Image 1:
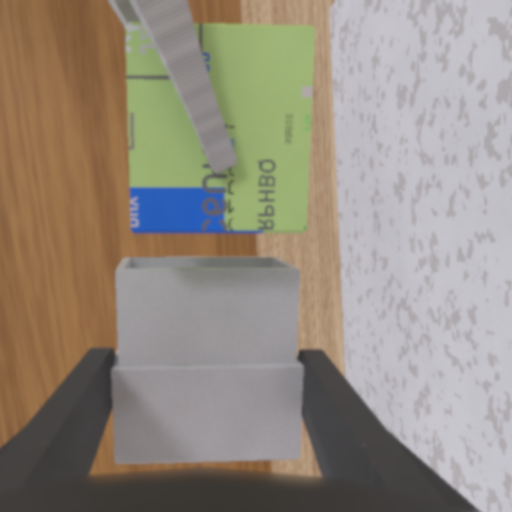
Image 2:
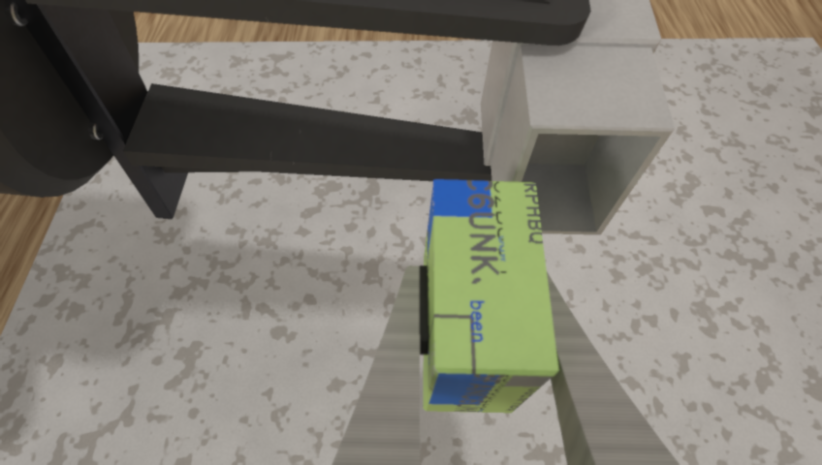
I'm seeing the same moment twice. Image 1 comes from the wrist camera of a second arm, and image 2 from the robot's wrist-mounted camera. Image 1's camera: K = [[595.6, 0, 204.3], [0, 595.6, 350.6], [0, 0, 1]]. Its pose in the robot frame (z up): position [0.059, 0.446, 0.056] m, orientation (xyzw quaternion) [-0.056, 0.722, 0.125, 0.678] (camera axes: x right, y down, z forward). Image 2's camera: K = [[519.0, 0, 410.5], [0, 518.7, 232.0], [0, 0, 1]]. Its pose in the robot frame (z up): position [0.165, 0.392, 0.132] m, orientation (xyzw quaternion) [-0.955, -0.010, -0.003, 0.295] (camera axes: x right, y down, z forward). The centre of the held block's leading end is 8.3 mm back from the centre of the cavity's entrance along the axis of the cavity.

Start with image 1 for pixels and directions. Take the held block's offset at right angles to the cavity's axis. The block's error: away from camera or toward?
Toward the camera.

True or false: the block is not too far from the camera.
True

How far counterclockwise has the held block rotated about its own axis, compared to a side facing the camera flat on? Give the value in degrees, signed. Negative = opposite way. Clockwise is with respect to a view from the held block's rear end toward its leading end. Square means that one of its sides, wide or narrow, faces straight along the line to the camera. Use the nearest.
4

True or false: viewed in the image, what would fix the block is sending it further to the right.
False

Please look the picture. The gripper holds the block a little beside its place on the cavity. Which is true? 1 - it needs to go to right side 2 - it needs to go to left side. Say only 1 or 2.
2

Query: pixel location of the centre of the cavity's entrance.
(204, 262)

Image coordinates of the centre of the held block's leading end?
(215, 231)

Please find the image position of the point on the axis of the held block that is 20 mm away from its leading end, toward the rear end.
(216, 121)

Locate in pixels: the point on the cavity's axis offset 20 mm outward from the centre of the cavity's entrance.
(204, 172)

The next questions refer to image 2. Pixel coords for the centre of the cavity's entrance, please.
(571, 189)

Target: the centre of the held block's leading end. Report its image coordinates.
(472, 223)

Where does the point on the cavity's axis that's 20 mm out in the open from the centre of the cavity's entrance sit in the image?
(585, 276)

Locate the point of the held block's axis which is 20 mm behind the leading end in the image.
(476, 316)

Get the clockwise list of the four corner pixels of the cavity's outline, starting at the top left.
(538, 133), (661, 136), (596, 232), (504, 229)

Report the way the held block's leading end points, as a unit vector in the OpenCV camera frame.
[0.02, -0.87, 0.49]

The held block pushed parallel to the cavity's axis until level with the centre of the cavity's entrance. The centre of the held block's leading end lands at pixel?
(470, 189)

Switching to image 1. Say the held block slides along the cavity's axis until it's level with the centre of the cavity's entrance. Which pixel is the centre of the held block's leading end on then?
(215, 273)

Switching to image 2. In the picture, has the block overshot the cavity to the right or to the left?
It has overshot to the left.

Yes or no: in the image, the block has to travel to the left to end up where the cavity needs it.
No
